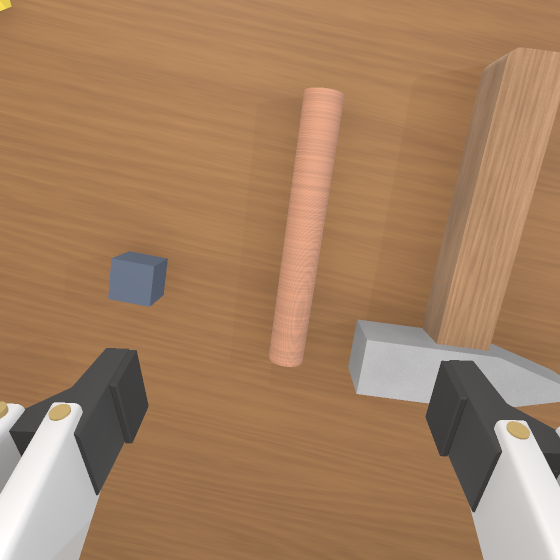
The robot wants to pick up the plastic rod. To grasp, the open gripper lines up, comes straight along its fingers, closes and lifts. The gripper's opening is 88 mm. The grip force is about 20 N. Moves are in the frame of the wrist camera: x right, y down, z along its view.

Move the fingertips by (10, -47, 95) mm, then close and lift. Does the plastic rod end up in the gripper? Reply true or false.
true
